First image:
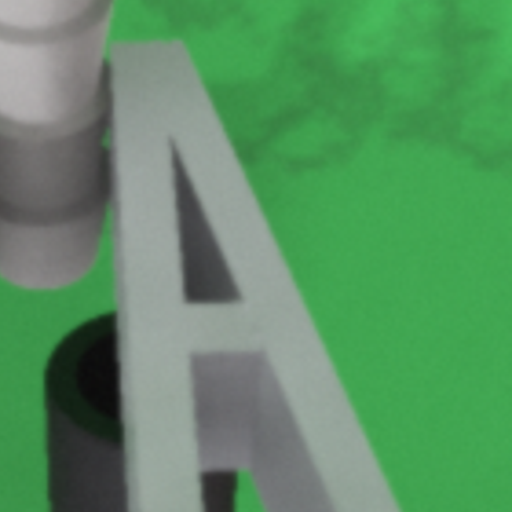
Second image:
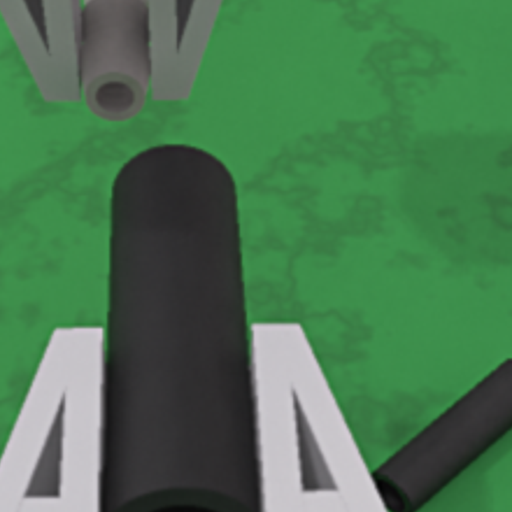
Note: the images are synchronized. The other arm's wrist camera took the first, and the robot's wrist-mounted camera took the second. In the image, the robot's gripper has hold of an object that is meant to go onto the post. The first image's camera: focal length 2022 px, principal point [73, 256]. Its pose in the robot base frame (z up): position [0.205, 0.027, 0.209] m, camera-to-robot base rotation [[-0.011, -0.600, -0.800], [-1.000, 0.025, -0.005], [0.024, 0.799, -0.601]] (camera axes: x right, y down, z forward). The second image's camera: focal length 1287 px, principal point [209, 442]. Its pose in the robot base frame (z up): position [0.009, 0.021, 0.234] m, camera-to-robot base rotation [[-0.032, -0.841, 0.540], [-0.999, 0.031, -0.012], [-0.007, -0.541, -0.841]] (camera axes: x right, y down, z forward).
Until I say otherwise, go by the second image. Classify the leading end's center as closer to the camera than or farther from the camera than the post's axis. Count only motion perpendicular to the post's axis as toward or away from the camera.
Farther
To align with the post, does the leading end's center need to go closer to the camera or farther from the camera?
Closer
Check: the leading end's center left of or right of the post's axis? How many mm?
6 mm right
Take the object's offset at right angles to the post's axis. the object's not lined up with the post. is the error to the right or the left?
to the right
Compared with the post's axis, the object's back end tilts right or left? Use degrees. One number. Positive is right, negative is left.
0
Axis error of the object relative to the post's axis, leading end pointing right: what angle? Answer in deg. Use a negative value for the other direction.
0
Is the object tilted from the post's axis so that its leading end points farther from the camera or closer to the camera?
Farther
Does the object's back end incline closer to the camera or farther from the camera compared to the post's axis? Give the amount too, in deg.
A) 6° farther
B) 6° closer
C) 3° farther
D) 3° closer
B
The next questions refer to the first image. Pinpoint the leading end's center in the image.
[143, 374]
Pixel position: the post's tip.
[43, 247]
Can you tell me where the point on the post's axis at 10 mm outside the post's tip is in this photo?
[47, 355]
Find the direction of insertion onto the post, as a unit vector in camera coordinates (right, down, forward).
[-0.01, -0.66, -0.75]
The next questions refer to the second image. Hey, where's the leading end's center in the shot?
[174, 195]
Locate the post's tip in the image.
[114, 97]
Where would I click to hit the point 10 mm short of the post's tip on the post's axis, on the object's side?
[113, 160]
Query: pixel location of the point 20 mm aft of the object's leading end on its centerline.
[177, 330]
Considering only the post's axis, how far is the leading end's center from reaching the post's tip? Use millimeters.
14 mm
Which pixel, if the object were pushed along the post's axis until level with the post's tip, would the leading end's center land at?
[172, 106]
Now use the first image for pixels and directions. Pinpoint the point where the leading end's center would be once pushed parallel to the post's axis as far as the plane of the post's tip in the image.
[146, 226]
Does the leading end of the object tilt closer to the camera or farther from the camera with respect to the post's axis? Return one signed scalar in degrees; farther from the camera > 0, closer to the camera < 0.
+6
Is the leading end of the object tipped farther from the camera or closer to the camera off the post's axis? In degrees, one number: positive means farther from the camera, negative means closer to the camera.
+6
